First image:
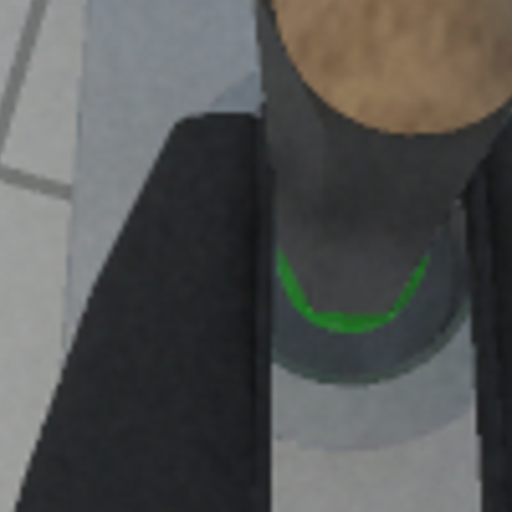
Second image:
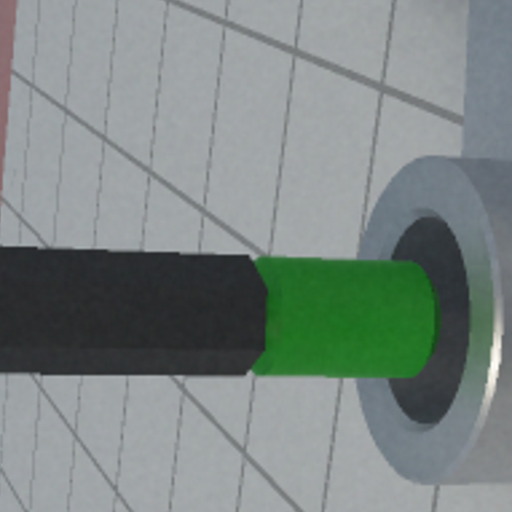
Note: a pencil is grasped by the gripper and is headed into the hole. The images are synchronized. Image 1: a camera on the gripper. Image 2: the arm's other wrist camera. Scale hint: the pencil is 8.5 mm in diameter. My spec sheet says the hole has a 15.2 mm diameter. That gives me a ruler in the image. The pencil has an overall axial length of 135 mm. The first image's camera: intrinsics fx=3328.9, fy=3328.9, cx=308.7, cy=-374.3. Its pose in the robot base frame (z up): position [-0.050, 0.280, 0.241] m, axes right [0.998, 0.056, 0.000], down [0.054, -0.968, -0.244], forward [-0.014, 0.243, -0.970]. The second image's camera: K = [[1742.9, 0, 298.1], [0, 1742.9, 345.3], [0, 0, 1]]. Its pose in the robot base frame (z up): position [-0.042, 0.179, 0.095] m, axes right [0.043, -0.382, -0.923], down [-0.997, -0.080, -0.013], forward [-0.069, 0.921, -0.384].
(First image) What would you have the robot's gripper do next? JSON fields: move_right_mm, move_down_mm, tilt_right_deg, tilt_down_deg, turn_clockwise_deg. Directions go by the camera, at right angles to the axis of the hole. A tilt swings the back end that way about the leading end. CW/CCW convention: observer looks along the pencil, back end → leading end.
{"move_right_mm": 0.0, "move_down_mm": -1.0, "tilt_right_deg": 0, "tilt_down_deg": 0, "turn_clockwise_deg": 0}
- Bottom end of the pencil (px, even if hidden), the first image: (349, 261)
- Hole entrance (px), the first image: (349, 245)
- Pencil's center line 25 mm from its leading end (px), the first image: (356, 233)
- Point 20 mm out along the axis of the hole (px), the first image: (353, 222)
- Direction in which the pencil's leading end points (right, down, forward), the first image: [0.00, 0.24, 0.97]
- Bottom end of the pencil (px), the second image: (420, 320)
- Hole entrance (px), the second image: (416, 320)
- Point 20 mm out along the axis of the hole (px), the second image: (155, 314)
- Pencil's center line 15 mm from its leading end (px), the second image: (226, 315)
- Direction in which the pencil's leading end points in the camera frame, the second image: [0.92, 0.02, 0.38]
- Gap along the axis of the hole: 0 mm
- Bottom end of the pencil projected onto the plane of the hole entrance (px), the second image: (422, 320)
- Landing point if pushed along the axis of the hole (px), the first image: (349, 261)
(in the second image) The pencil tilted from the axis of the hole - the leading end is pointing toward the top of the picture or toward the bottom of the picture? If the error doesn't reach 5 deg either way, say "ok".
ok
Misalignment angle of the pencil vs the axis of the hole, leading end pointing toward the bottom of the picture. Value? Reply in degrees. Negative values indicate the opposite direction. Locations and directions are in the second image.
0.1
